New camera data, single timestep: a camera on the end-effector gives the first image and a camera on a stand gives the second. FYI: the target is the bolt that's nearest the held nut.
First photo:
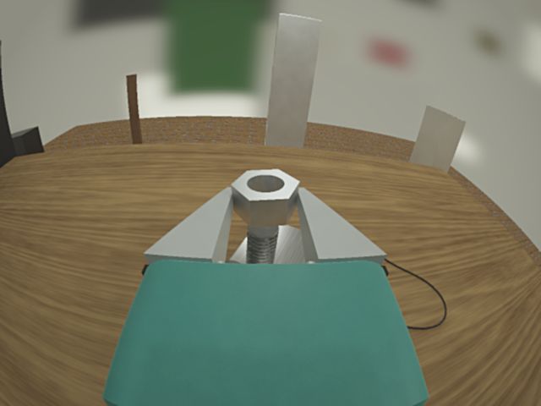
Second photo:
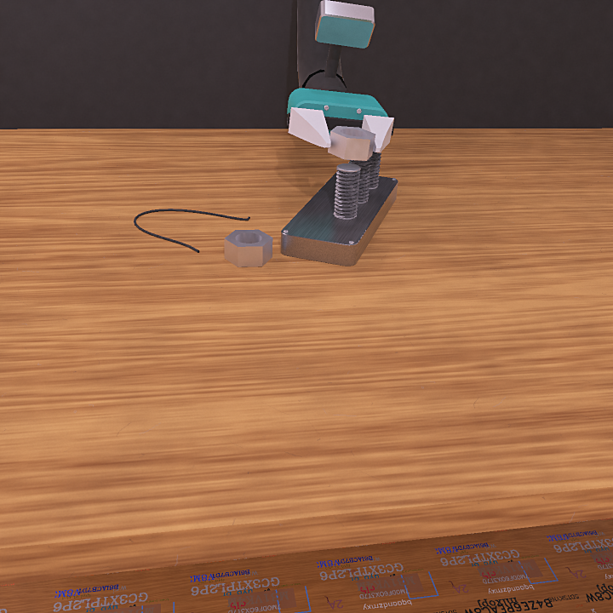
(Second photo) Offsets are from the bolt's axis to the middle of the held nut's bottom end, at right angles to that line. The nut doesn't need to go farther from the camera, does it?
Yes, it does.
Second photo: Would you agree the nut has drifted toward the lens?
Yes
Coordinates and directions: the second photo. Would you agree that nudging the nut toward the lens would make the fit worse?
Yes
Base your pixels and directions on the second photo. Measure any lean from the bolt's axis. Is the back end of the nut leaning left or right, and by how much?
Right, 5°
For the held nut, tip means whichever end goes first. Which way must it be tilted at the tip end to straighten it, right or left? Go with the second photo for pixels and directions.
right
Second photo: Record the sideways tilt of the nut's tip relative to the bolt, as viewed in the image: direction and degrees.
Left, 5°
